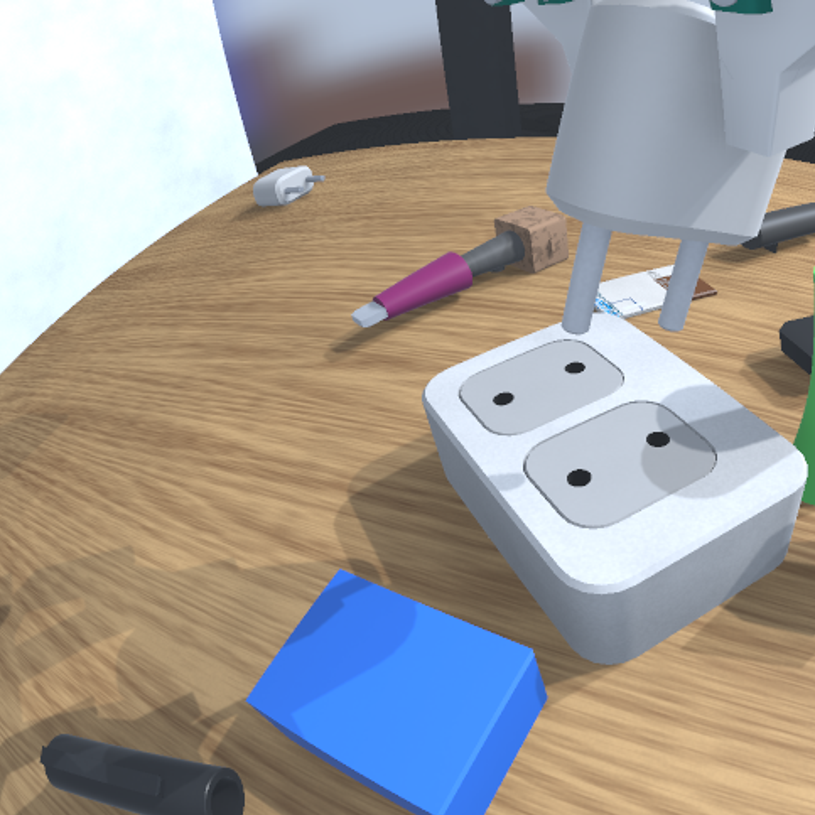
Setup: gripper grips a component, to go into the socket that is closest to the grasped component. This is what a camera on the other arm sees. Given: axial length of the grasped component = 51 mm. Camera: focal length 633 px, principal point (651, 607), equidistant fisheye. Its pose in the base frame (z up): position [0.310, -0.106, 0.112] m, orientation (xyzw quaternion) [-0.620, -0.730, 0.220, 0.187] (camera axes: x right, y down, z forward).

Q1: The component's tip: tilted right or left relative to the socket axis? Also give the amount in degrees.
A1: 15° left

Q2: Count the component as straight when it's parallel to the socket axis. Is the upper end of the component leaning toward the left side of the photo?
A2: No

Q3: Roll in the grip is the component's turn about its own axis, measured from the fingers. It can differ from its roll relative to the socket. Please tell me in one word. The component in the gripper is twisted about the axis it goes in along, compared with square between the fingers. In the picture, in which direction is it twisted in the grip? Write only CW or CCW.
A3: CW

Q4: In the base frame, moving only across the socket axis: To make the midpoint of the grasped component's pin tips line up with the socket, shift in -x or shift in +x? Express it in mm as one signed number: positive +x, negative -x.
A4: -2.6

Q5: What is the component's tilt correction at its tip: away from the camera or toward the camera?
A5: The tip needs 11° away from the camera.

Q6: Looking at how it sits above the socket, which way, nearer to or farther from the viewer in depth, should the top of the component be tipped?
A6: Toward the viewer

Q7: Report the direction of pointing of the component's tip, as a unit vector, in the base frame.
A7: [0.24, -0.21, -0.95]

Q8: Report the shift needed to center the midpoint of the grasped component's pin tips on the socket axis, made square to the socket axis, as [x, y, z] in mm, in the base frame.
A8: [-2.6, -2.4, 0.0]

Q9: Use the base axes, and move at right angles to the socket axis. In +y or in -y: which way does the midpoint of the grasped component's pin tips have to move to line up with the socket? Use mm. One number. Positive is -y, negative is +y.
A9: 2.4

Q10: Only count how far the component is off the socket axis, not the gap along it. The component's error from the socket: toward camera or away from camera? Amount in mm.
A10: Toward camera, 3.1 mm.

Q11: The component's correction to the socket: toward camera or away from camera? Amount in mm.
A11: Away from camera, 3.1 mm.

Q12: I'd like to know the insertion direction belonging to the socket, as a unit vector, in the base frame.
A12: [0.00, 0.00, -1.00]

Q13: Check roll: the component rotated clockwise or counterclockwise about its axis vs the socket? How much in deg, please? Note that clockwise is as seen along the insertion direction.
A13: 1° clockwise
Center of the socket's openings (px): (619, 457)
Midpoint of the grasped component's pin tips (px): (624, 328)
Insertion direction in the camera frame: [0.00, 0.55, 0.83]
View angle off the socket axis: 47°
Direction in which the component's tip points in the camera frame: [-0.24, 0.69, 0.68]
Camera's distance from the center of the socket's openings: 12.7 cm
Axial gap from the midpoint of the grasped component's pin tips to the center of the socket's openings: 31.8 mm
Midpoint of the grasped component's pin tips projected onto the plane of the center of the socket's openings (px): (629, 468)
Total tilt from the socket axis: 18°
